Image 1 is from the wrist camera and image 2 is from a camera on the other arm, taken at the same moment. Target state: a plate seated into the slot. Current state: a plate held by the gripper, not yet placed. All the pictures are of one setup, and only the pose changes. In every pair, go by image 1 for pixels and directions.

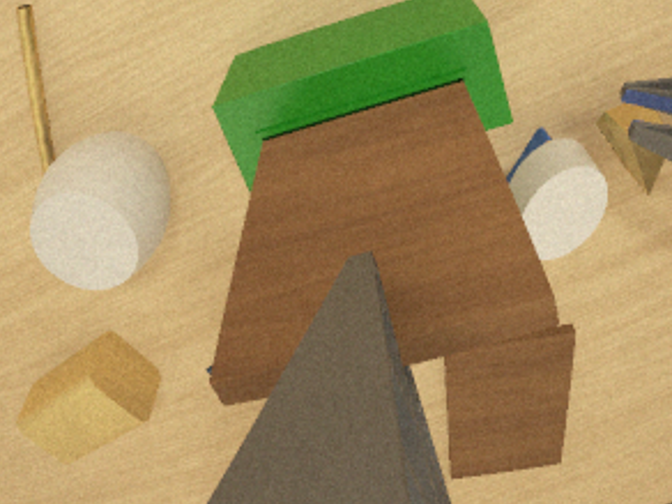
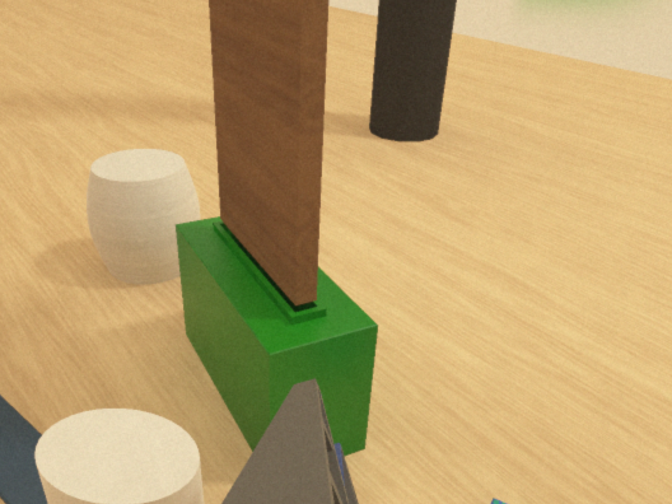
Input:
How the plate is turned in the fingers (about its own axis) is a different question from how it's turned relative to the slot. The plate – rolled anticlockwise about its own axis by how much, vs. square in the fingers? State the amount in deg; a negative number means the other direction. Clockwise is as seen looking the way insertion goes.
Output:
0
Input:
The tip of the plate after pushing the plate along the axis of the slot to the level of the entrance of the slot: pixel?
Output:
(364,118)
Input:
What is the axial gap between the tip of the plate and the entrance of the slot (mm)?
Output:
1.8

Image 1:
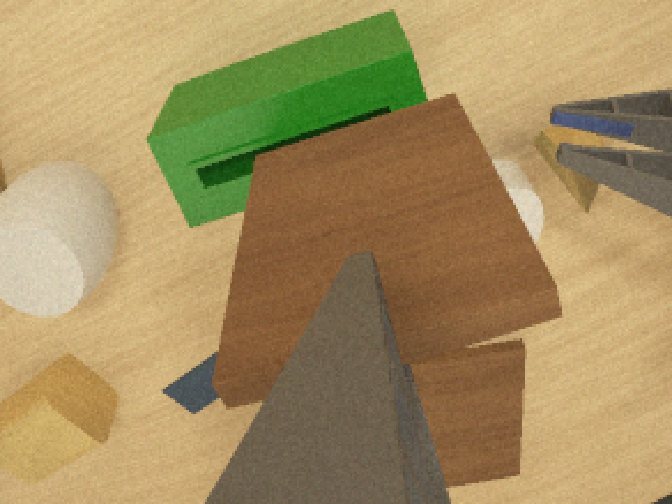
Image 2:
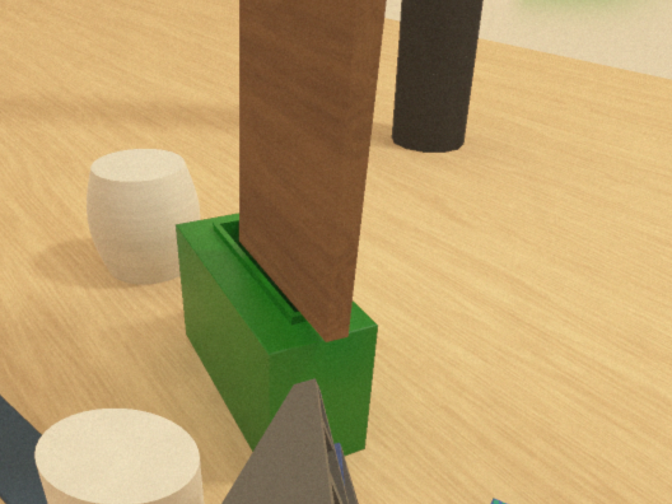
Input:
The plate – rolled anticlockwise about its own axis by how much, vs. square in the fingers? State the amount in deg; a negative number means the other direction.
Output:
0
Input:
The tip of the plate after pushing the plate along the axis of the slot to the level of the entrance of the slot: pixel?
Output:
(357,130)
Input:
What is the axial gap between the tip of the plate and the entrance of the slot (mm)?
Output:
2.5
